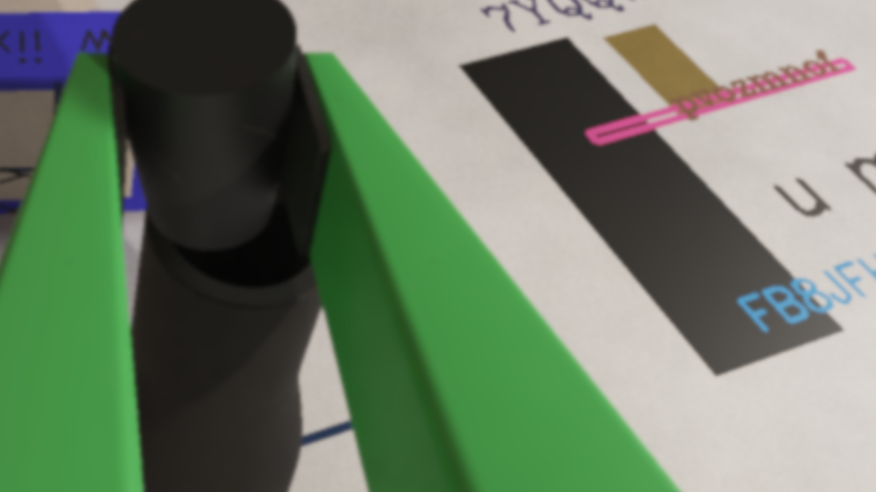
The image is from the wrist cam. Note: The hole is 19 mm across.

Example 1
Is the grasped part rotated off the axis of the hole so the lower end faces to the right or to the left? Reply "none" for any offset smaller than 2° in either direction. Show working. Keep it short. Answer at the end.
Lower end at (209, 201)
20 mm back along its center line: (204, 78)
If it were straight, that would be at (231, 88)
The difference has a component of 28.1 px to the left
At about 9.38 px/mm, that's 28.1 / 9.38 = 3.0 mm
Its tail end leans asin(3.0 / 20) = 9° that way, so its lower end points to the right
Final answer: right
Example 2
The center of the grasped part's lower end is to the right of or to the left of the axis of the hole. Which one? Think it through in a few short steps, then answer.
Lower end at (209, 201), hole at (243, 222)
Gap along the axis ≈ 5.3 mm
Pushed straight in, it lands at (204, 227)
Its miss has a component of 36.9 px to the left
Scale that way ≈ 8.21 px/mm
Offset = 36.9 / 8.21 = 4.5 mm
Final answer: left
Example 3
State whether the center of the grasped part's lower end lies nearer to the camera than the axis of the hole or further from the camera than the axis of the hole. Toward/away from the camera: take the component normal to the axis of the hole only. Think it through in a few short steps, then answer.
Lower end at (209, 201), hole at (243, 222)
Gap along the axis ≈ 5.3 mm
Pushed straight in, it lands at (204, 227)
Its miss has a component of 13.1 px nearer to the camera
Scale that way ≈ 6.47 px/mm
Offset = 13.1 / 6.47 = 2.0 mm
Final answer: nearer
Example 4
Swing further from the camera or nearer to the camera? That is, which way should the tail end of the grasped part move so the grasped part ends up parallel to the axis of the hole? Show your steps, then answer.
Lower end at (209, 201)
20 mm back along its center line: (204, 78)
If it were straight, that would be at (231, 88)
The difference has a component of 6.0 px further from the camera
At about 6.67 px/mm, that's 6.0 / 6.67 = 0.9 mm
Its tail end leans asin(0.9 / 20) = 3° that way, so its lower end points nearer to the camera
Final answer: nearer
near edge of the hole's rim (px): (230, 285)
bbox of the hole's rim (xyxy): [167, 163, 320, 288]
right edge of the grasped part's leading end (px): (272, 209)
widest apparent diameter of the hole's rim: 156 px
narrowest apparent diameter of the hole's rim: 121 px
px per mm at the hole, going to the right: 8.2
